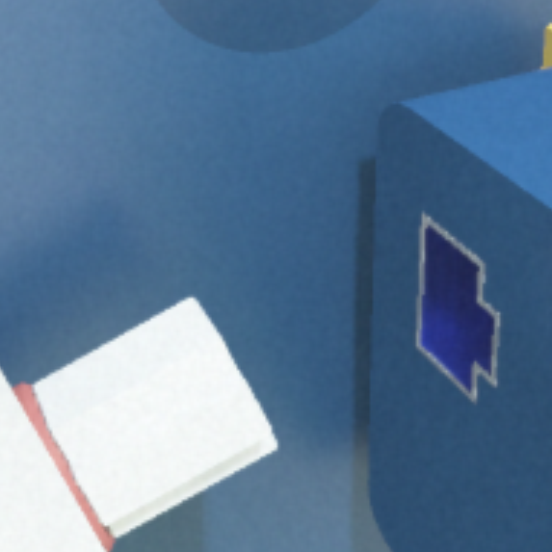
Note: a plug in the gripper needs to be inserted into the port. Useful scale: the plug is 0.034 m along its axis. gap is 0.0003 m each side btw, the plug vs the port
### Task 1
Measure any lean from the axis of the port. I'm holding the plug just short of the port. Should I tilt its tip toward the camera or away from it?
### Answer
Away from the camera.
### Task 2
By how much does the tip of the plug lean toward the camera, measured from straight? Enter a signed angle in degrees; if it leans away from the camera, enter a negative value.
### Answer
17.5°
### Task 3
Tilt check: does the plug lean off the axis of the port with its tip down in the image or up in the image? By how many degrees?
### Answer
13.5 degrees up
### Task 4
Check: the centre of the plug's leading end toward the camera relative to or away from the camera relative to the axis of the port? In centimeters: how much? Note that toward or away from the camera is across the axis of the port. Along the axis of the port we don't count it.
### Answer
0.19 cm away
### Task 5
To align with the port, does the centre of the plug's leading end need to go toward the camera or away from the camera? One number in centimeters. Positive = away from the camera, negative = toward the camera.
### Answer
-0.19
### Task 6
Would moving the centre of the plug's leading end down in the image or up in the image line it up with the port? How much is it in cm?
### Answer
0.05 cm up
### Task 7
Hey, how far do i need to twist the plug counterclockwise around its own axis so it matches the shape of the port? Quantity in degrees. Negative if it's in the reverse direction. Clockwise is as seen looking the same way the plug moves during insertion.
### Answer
-6.1
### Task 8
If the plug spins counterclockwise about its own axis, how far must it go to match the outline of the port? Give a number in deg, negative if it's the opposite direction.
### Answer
-6.1
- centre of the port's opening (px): (448, 307)
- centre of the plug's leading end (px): (235, 370)
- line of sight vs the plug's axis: 87.5 degrees
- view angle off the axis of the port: 61.3 degrees
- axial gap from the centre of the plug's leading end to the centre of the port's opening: 1.85 cm
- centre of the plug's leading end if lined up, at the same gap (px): (241, 362)
